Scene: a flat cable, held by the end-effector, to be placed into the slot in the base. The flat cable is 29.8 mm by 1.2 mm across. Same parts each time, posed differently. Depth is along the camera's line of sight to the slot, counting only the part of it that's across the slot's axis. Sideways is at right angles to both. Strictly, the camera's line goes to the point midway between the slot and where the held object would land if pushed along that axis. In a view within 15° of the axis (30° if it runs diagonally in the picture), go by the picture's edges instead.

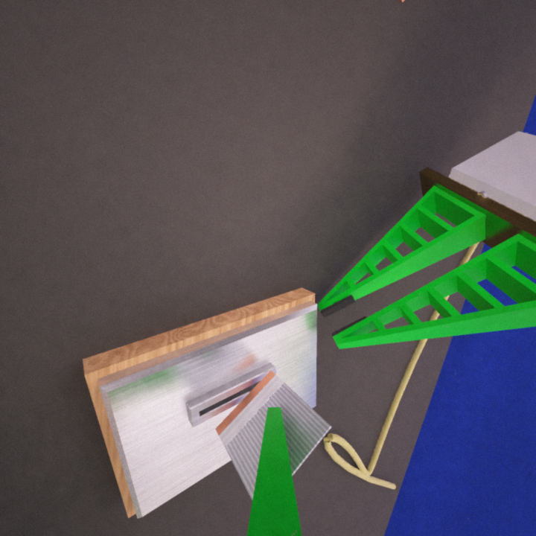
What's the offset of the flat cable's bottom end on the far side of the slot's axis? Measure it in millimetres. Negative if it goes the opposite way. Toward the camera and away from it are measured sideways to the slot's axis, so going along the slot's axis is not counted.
3

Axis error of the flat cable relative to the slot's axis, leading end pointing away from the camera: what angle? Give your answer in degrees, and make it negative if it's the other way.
6.9

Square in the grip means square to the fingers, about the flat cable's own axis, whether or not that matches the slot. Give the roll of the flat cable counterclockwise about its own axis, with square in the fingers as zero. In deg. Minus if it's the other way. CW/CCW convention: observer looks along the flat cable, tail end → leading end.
29.9

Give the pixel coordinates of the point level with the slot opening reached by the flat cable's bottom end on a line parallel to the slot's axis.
(243, 397)

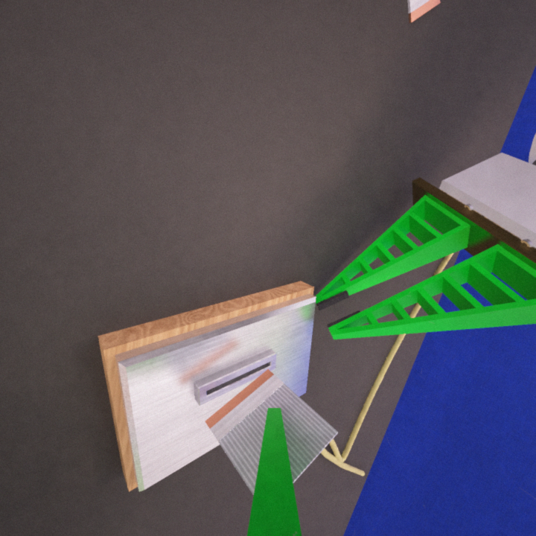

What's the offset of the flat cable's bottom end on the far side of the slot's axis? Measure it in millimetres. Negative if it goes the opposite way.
-3

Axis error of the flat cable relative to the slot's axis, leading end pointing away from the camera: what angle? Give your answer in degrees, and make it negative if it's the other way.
0.0

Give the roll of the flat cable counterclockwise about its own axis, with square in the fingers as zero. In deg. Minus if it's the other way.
15.7

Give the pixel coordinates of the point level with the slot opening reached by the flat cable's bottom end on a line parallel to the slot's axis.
(229, 383)

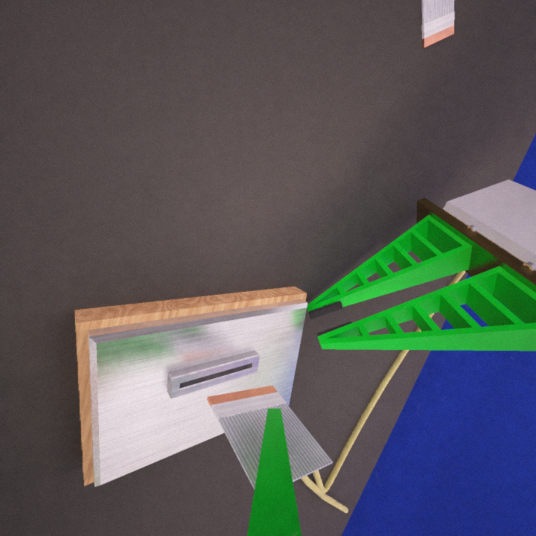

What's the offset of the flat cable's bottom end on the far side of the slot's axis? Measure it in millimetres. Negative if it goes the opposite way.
7

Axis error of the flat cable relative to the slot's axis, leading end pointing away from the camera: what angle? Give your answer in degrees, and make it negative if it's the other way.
-3.7

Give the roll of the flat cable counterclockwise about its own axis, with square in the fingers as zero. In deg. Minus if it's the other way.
-20.1

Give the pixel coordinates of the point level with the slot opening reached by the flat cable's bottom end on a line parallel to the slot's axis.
(232, 379)

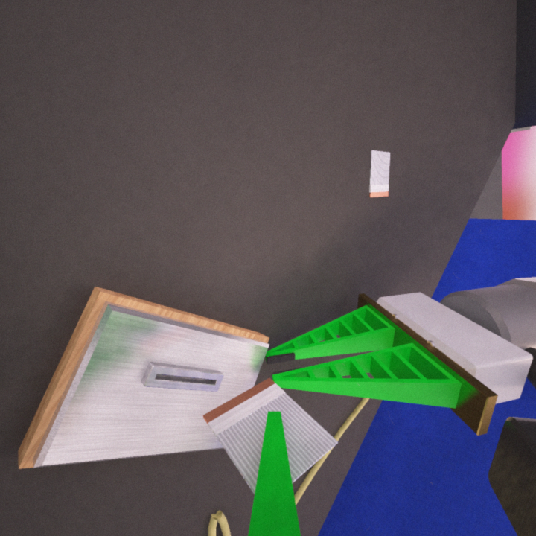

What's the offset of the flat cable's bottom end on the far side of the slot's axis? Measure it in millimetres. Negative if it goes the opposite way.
1

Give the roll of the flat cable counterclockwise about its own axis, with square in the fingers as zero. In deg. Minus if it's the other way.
-0.2

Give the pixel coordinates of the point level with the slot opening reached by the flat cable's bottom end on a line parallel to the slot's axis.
(203, 366)

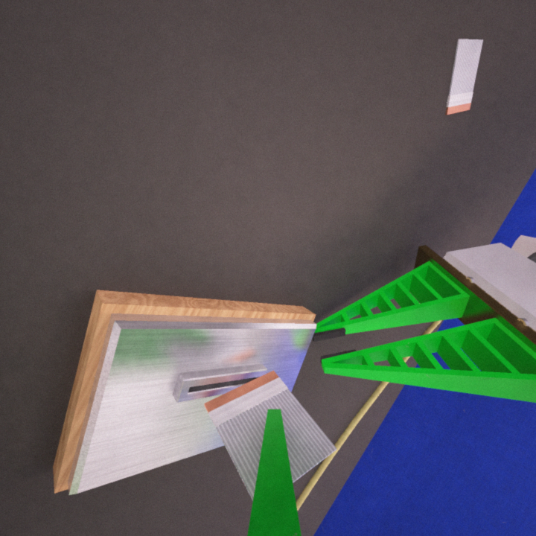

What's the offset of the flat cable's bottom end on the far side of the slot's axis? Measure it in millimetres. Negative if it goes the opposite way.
4

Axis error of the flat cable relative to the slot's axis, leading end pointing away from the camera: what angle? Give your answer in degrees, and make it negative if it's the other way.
-4.6

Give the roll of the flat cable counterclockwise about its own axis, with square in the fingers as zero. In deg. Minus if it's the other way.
-0.3

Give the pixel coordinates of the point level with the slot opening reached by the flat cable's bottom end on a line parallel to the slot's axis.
(238, 383)

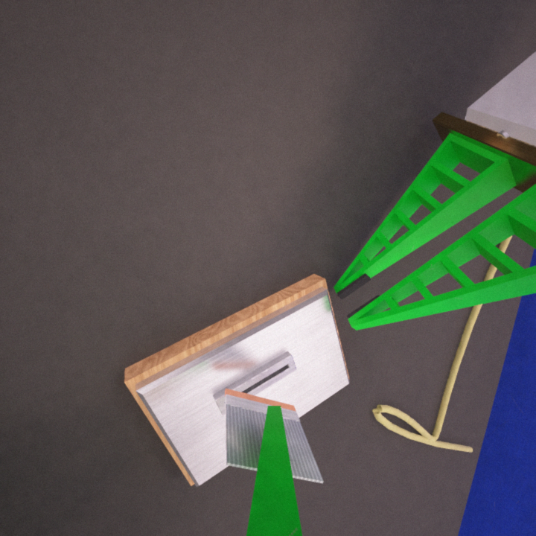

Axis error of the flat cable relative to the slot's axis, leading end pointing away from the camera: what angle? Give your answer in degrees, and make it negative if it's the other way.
12.4

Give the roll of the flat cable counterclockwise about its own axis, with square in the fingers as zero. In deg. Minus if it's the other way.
-23.5

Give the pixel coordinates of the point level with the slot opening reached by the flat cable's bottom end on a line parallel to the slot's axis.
(253, 387)
